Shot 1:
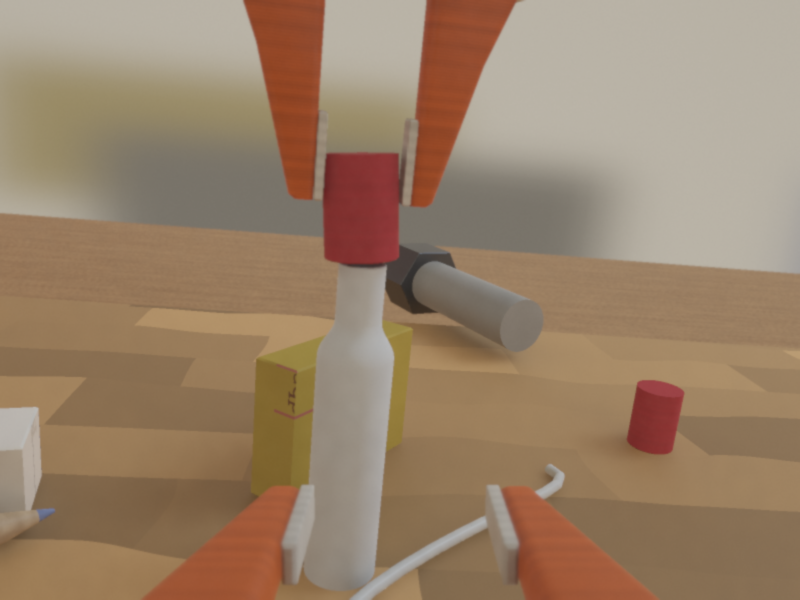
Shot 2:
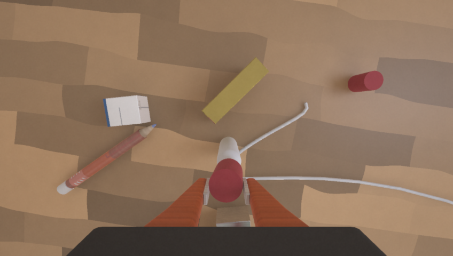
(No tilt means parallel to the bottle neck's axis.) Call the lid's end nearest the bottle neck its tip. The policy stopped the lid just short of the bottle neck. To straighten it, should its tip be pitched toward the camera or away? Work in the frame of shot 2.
Its tip should be pitched toward the camera.
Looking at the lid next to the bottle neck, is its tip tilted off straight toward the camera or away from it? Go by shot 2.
Its tip is tilted off away from the camera.
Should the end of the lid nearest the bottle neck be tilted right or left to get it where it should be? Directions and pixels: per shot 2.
left
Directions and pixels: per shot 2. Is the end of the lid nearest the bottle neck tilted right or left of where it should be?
right
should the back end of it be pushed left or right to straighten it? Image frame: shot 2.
right
